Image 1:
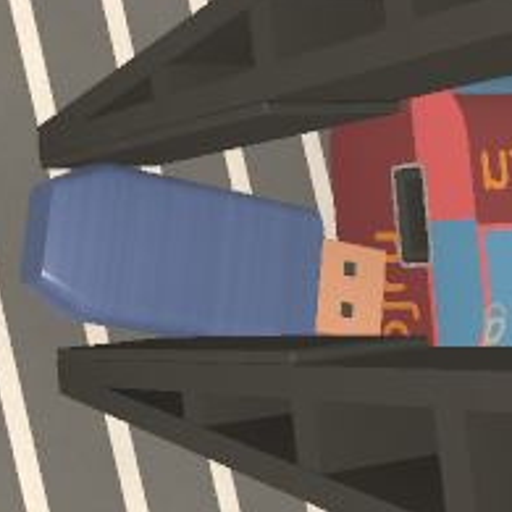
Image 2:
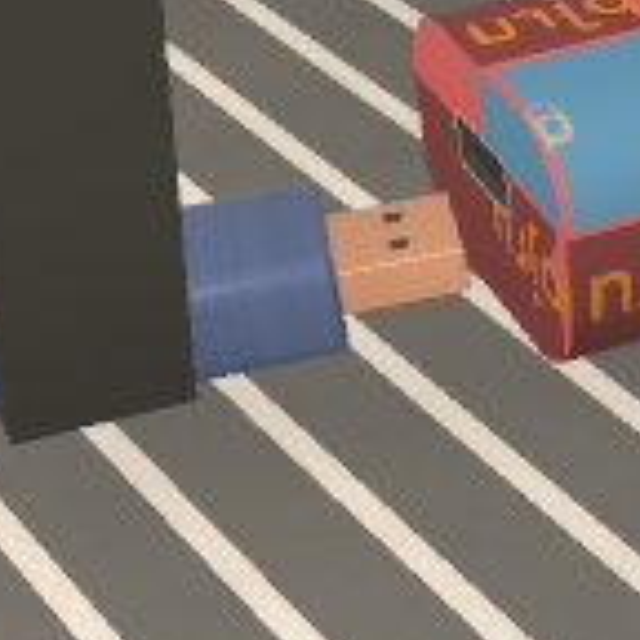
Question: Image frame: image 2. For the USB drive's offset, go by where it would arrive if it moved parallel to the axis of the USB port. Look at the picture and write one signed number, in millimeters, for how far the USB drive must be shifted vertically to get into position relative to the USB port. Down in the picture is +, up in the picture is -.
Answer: -6 mm
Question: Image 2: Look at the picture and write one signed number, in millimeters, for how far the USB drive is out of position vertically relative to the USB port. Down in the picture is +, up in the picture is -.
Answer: +6 mm
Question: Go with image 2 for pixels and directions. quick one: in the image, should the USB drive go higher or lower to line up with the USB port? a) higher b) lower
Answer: a
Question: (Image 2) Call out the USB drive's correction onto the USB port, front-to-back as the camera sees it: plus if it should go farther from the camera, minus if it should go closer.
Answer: +8 mm
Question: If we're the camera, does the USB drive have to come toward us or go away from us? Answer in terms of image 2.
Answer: away from us
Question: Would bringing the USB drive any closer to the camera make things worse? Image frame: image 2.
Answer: Yes
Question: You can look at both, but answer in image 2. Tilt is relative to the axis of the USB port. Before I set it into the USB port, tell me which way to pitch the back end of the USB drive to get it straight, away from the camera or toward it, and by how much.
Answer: Toward the camera by 13°
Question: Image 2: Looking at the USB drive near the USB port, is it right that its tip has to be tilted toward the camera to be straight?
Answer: No
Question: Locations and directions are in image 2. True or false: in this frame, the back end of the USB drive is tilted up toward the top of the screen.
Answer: True
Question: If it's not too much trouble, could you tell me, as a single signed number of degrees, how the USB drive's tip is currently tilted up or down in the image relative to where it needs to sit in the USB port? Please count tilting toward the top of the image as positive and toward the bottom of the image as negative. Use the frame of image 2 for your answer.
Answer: -4°
